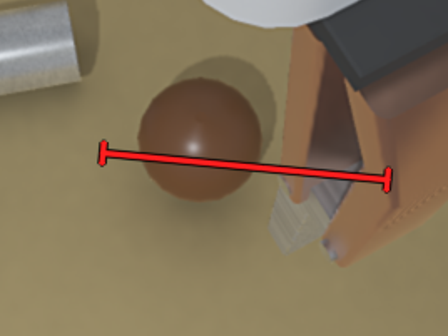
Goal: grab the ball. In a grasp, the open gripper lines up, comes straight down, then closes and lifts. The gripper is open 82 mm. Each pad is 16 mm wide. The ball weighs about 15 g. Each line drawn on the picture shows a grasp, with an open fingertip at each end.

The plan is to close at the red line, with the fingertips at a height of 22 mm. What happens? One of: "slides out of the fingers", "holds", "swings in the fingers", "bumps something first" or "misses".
holds
